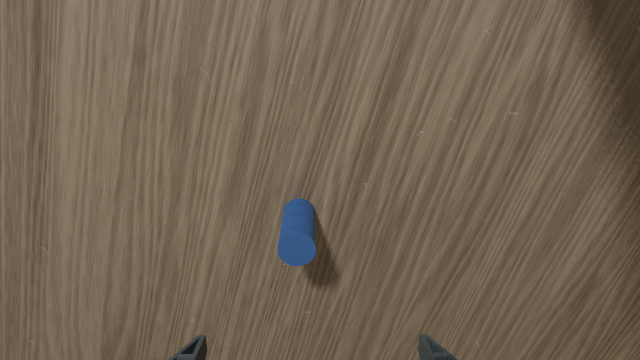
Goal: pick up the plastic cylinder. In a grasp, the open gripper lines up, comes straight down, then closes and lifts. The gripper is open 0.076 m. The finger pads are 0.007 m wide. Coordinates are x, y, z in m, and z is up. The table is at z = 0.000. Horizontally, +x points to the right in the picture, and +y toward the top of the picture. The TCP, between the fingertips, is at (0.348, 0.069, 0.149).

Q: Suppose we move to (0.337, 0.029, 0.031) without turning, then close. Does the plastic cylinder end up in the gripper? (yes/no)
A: no

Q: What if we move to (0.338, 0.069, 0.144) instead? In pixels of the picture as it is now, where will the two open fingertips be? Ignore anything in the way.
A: (182, 333) and (389, 333)

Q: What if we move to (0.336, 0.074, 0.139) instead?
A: (179, 312) and (382, 311)

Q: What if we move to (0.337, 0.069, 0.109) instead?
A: (203, 276) and (374, 275)
